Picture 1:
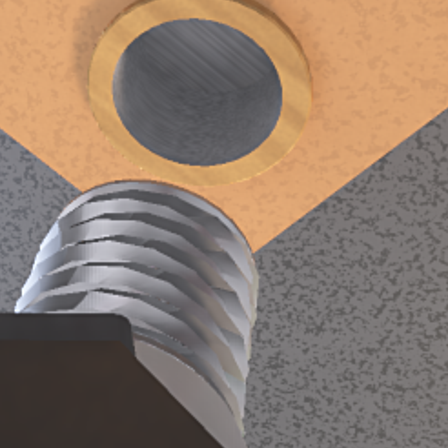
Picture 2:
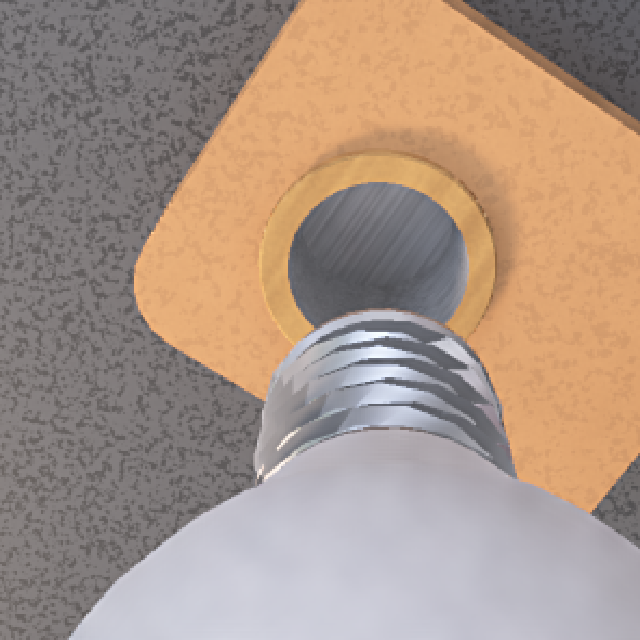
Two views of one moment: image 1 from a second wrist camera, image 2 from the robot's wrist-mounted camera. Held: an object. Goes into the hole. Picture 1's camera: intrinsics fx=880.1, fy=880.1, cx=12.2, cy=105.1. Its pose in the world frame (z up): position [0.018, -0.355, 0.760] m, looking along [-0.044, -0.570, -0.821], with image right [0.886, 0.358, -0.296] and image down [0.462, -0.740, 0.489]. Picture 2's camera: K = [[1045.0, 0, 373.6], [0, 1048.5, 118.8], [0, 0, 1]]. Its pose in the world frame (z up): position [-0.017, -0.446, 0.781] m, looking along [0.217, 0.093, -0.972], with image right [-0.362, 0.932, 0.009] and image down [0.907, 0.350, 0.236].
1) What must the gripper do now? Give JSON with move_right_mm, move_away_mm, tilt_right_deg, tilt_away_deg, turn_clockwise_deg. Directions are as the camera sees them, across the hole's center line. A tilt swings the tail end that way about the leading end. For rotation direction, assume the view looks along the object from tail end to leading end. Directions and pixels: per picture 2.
{"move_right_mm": 0.1, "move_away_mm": 0.1, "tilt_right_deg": 0, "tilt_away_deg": 0, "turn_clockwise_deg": 0}
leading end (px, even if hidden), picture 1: (150, 261)
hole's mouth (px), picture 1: (194, 95)
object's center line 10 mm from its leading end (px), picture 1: (135, 318)
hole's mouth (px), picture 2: (378, 269)
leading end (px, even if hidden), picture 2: (382, 411)
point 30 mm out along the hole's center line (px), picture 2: (381, 362)
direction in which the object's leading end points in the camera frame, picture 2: [-0.01, -0.23, 0.97]
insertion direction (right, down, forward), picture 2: [-0.01, -0.24, 0.97]
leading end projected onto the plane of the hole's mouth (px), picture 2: (377, 268)
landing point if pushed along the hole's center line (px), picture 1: (194, 96)
